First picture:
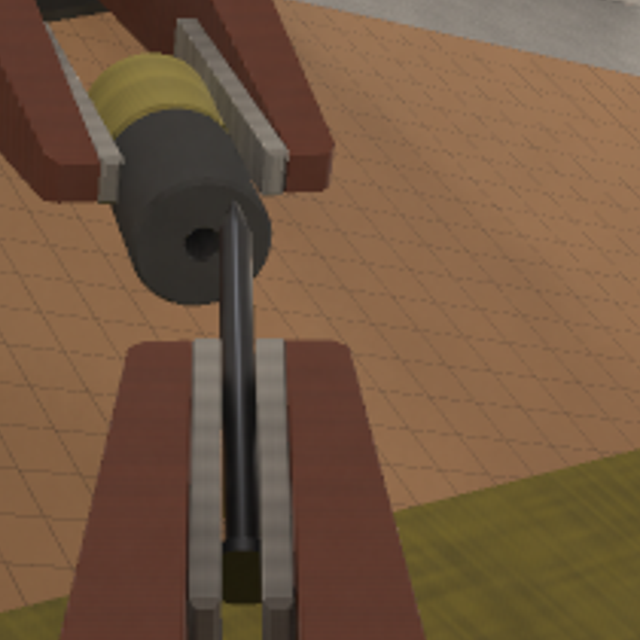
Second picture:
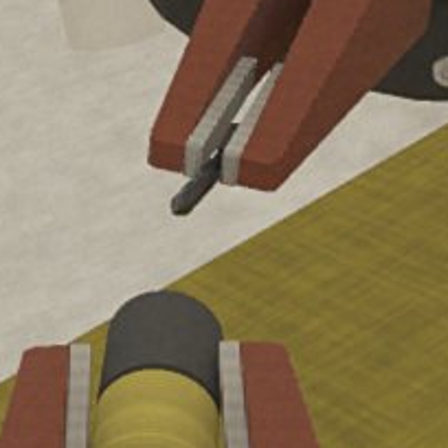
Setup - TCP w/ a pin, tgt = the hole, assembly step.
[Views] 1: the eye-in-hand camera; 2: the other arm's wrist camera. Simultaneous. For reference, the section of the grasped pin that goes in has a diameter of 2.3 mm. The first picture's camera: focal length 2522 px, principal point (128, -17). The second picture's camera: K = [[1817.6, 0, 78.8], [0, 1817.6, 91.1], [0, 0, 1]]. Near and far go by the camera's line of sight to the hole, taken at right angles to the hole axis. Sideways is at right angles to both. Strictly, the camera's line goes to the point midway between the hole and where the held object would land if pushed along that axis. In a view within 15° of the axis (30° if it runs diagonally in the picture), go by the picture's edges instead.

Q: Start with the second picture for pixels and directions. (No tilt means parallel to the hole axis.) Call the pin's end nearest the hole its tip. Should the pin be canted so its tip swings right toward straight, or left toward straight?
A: Right
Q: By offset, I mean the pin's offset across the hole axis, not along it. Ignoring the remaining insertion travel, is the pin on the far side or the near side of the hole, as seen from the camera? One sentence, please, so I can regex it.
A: It is on the near side.
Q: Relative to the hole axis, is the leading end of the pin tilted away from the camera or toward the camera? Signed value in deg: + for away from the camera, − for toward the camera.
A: -14
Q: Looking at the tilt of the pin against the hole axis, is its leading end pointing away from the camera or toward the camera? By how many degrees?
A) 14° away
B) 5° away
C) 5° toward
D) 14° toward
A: D
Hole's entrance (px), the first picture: (202, 244)
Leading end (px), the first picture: (234, 202)
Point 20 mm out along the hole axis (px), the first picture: (262, 385)
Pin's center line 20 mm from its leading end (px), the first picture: (239, 411)
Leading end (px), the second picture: (173, 213)
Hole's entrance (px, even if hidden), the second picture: (165, 337)
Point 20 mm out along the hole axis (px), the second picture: (176, 231)
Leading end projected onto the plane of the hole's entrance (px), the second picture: (168, 261)
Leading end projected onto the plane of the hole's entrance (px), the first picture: (207, 145)
